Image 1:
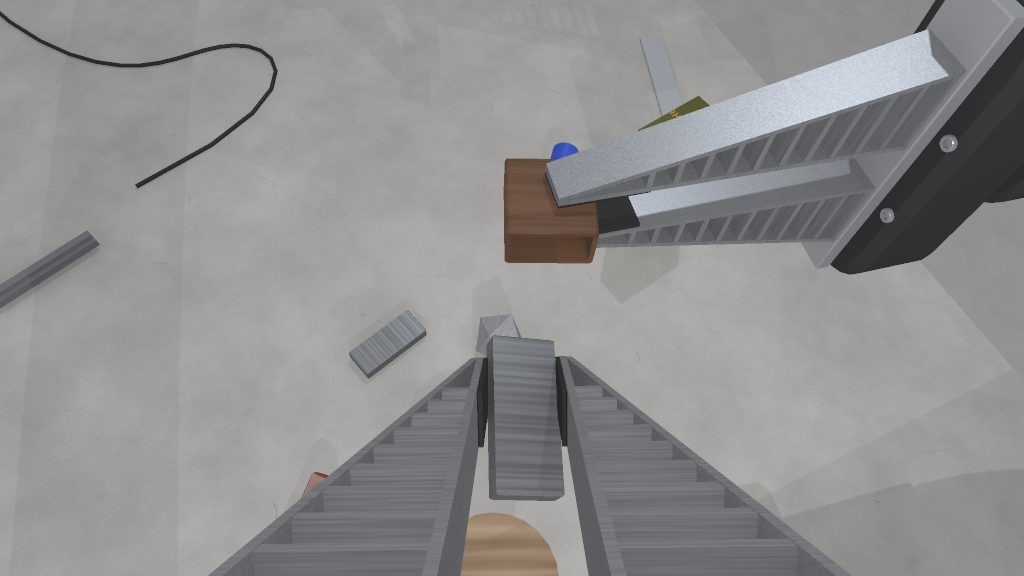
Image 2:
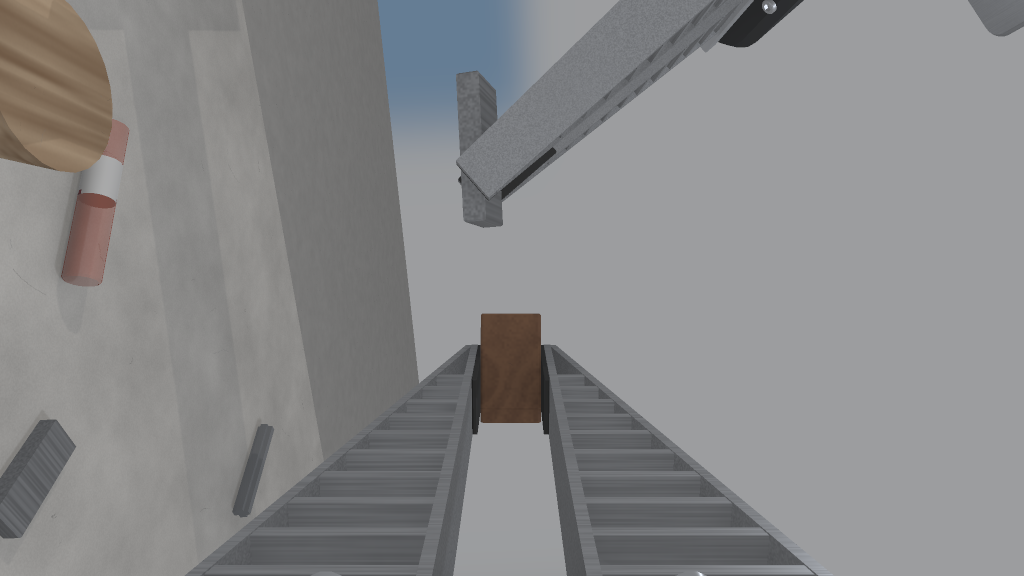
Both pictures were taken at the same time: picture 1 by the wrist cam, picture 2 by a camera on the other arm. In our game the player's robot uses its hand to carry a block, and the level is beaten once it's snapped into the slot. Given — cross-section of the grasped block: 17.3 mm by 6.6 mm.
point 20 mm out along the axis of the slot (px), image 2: (510, 240)
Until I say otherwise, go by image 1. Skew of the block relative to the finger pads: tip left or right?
left
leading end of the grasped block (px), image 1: (520, 341)
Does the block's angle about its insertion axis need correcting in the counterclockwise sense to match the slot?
Yes.
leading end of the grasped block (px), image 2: (484, 224)
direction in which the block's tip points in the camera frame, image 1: [-0.03, -0.88, 0.48]
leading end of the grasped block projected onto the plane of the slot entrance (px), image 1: (518, 263)
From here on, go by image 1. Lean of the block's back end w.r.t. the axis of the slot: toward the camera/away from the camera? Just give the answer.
away
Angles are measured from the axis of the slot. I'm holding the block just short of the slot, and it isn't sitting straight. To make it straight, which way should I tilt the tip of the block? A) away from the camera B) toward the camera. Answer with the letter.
A
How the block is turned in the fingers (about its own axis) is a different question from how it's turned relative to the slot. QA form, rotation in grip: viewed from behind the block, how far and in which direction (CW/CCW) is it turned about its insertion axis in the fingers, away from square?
18° CW
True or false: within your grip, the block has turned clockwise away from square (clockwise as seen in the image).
True
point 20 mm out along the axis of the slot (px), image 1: (554, 310)
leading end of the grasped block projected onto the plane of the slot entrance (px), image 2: (483, 313)
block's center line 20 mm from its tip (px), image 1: (523, 412)
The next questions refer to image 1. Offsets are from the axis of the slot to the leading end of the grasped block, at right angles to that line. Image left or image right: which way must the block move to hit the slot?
Image right
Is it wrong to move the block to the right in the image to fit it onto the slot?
No
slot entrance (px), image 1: (550, 249)
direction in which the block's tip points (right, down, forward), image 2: [0.05, 1.00, -0.02]
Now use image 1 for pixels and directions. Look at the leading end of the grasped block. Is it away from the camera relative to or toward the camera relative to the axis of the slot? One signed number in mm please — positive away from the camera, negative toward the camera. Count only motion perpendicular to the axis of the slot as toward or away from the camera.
6.9
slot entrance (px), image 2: (510, 313)
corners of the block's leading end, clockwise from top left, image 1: (493, 335), (551, 340), (544, 348), (488, 343)
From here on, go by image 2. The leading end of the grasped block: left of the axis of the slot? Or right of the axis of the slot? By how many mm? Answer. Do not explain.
7.5 mm left
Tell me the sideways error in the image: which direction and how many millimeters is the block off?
Left, 7.5 mm
